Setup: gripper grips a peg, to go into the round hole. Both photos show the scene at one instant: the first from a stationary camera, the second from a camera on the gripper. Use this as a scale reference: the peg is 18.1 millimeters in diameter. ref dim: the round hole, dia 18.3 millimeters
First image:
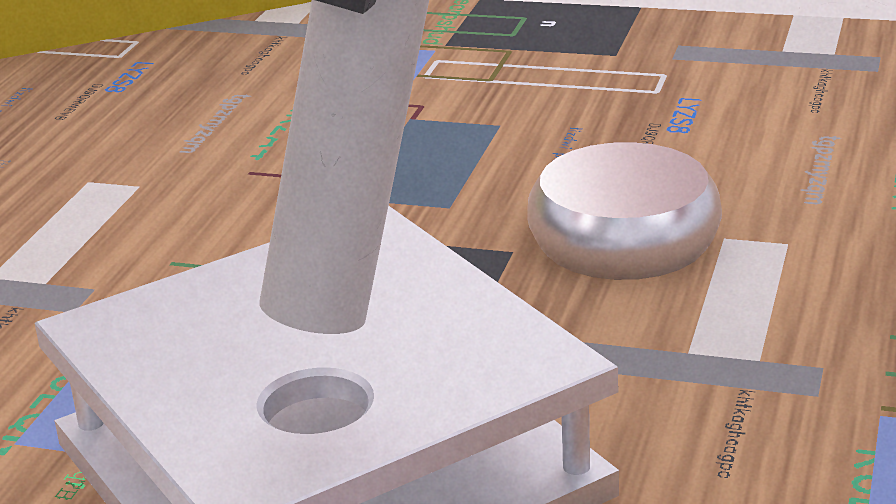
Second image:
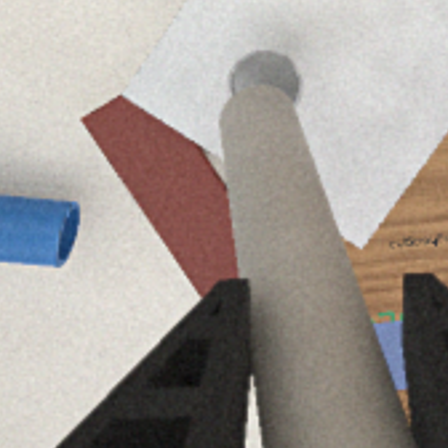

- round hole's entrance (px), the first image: (315, 399)
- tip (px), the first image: (312, 310)
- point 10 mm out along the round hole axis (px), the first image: (309, 350)
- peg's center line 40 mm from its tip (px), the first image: (355, 83)
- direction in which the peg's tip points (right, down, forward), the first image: [-0.20, 0.92, 0.35]
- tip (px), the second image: (257, 119)
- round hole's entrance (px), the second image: (264, 87)
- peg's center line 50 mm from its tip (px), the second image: (299, 288)
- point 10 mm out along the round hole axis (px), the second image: (261, 100)
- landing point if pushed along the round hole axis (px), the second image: (264, 92)
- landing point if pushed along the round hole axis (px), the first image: (322, 401)
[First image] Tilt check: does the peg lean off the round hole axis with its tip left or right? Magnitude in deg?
left, 15°
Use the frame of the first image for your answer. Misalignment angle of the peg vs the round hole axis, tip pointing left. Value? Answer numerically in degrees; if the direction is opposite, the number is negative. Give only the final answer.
15
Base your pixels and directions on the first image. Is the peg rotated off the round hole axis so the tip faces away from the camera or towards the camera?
towards
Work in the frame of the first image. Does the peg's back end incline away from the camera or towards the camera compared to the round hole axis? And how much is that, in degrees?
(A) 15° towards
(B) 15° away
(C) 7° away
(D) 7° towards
C
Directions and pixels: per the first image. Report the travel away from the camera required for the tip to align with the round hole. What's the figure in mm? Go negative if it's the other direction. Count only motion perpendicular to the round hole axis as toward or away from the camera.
0.7
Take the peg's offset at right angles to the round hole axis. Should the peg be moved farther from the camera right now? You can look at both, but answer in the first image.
Yes
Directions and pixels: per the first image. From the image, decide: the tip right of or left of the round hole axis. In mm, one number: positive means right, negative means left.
1.3
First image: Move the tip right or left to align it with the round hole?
left
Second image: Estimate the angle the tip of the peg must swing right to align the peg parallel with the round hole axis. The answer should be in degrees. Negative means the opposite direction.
15
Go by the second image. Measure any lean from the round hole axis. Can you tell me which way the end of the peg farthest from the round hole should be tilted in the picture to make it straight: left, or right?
Left
